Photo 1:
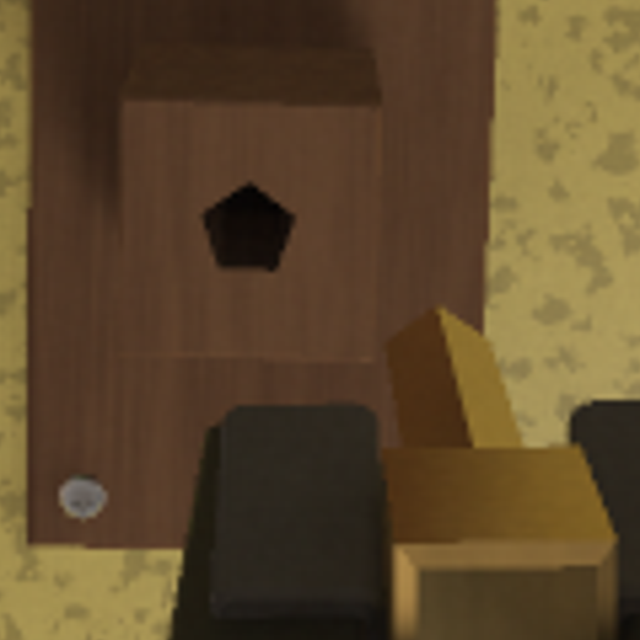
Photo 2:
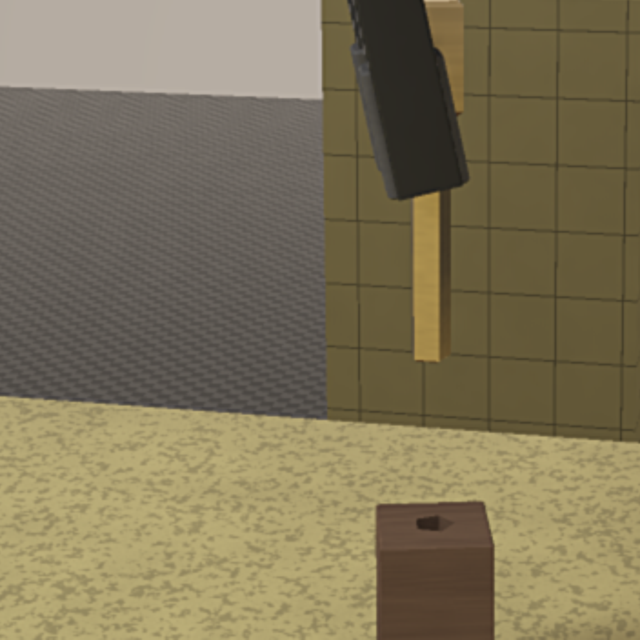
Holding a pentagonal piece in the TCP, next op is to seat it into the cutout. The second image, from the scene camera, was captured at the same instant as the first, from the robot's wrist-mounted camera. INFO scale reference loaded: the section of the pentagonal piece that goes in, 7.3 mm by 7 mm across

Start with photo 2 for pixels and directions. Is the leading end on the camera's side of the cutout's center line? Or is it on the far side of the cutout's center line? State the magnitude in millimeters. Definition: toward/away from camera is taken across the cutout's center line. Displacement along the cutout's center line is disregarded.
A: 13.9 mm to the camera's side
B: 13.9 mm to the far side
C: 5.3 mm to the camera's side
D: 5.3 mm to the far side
A
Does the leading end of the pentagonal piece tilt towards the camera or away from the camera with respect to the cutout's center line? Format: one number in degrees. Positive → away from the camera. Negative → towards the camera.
1
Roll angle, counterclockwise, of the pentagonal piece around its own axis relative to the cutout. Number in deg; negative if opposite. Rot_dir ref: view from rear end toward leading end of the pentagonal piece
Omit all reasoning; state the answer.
2
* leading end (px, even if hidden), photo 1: [437, 357]
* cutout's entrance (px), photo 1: [248, 230]
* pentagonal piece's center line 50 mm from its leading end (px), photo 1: [484, 558]
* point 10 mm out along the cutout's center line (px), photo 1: [245, 253]
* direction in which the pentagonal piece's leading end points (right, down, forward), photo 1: [-0.03, -0.24, 0.97]
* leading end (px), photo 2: [429, 357]
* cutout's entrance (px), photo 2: [433, 523]
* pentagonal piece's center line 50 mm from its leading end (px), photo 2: [429, 89]
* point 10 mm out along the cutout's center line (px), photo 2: [433, 474]
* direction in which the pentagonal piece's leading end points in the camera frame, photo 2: [0.00, 0.98, 0.21]
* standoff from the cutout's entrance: 38.5 mm
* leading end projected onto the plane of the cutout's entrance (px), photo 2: [430, 554]
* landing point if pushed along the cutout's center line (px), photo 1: [417, 254]
